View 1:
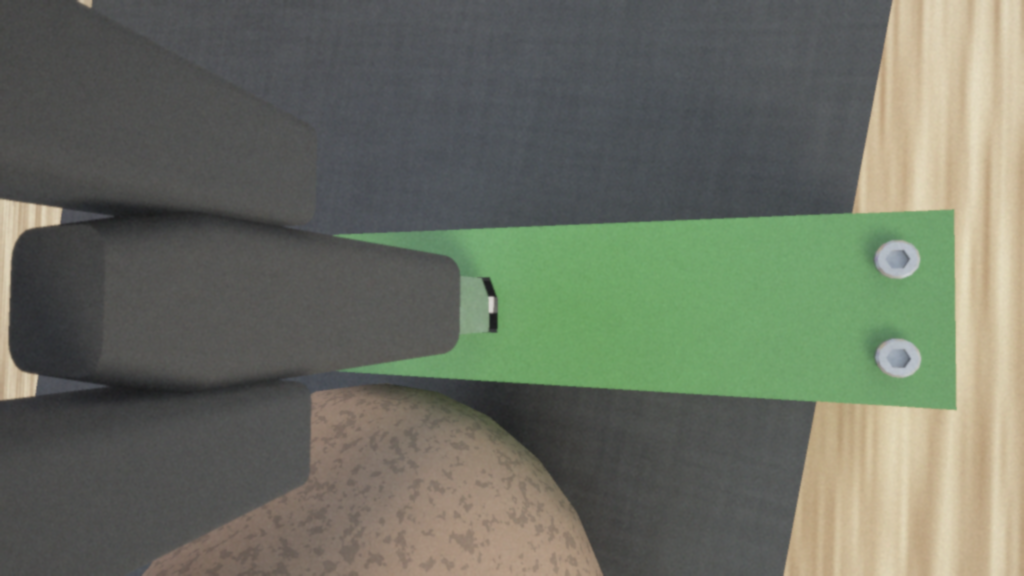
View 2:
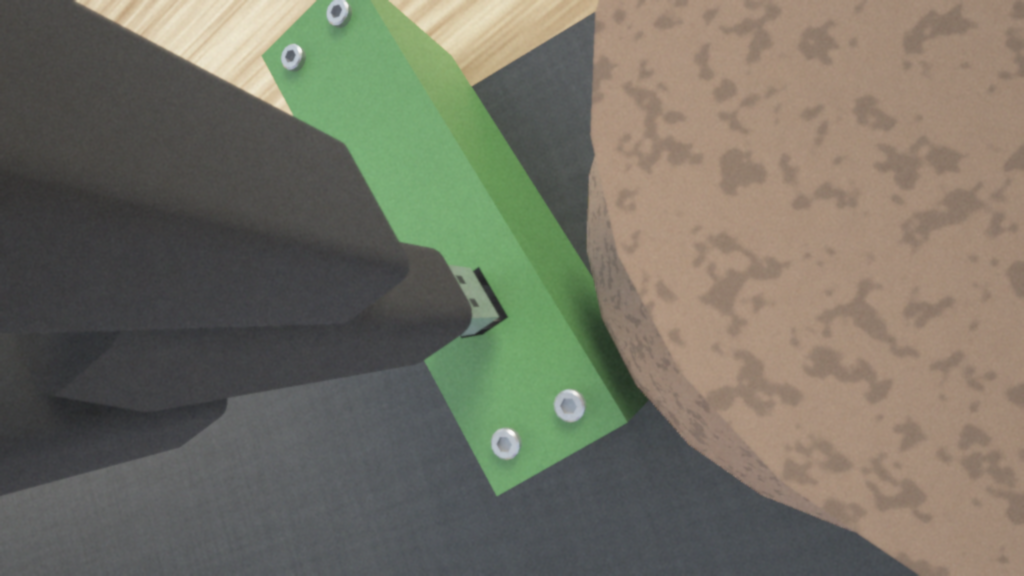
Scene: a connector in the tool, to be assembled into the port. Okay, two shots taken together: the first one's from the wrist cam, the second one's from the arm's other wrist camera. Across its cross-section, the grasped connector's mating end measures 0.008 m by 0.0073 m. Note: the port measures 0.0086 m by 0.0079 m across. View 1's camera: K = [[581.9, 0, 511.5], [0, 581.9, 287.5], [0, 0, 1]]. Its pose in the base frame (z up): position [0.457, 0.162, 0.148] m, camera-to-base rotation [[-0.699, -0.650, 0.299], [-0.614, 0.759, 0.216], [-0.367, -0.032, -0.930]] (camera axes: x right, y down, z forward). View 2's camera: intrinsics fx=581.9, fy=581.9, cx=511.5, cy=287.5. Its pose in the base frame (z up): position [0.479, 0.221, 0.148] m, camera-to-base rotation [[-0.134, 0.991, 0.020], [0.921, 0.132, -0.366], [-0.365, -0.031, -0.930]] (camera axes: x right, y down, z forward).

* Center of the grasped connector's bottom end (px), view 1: (463, 304)
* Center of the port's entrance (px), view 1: (470, 304)
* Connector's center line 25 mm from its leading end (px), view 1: (351, 303)
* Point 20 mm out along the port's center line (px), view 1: (392, 303)
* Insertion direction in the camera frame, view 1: [0.37, 0.03, 0.93]
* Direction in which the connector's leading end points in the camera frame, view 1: [0.37, 0.03, 0.93]
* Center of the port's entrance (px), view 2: (472, 306)
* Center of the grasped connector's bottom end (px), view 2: (465, 306)
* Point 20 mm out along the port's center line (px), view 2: (395, 306)
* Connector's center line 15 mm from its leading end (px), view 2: (408, 306)
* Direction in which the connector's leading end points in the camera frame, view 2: [0.36, 0.03, 0.93]
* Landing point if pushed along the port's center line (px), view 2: (472, 306)
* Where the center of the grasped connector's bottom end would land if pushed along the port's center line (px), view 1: (470, 304)
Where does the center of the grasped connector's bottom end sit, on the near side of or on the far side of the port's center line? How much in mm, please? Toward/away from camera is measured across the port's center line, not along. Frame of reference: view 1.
0 mm
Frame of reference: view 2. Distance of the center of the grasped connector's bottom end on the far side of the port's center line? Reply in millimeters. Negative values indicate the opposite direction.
0
